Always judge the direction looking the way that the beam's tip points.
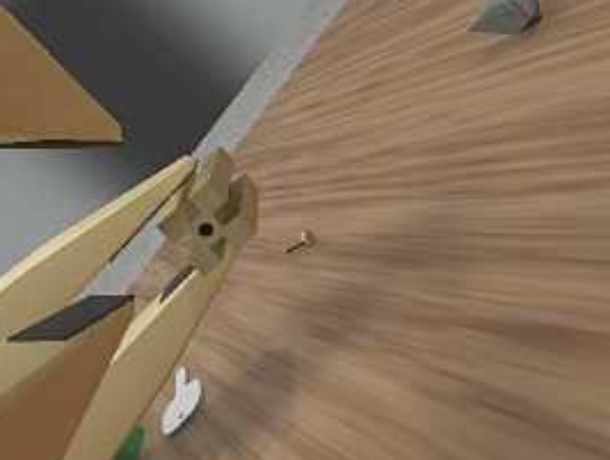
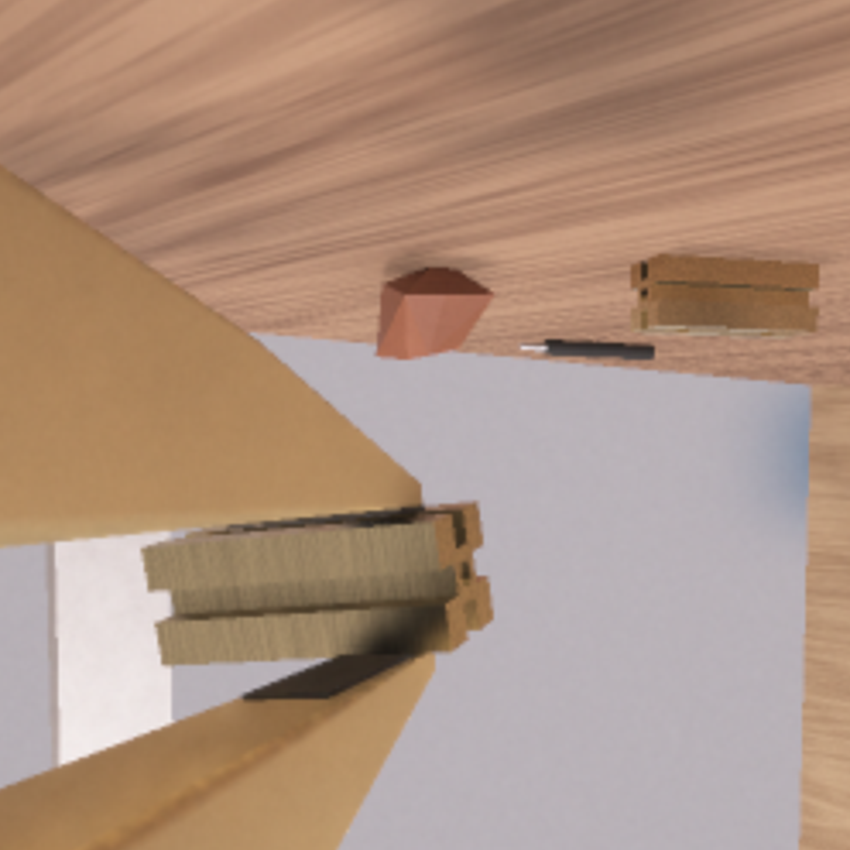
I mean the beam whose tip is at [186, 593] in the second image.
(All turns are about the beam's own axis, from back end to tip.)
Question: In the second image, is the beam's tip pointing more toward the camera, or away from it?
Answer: away

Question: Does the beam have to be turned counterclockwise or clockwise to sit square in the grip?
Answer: clockwise
